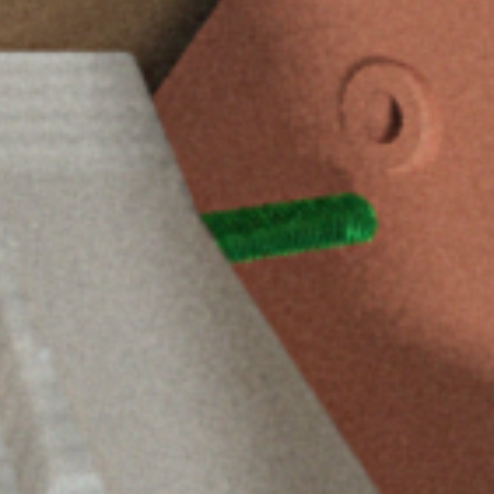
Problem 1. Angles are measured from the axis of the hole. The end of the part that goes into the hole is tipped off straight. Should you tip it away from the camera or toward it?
toward
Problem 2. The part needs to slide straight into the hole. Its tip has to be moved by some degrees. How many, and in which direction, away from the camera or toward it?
6 degrees, toward the camera.
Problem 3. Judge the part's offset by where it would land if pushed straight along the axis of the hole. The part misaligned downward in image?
Yes
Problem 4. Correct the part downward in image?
No
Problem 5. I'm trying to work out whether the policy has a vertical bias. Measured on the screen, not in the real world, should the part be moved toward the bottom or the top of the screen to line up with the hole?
Top
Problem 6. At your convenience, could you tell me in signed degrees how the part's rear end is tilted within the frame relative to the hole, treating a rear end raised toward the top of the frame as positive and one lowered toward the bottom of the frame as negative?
-5°
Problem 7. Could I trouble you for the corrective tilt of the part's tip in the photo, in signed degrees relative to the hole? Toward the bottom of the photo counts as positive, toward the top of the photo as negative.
+5°
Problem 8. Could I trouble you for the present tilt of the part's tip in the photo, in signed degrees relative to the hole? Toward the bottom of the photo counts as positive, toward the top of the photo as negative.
-5°
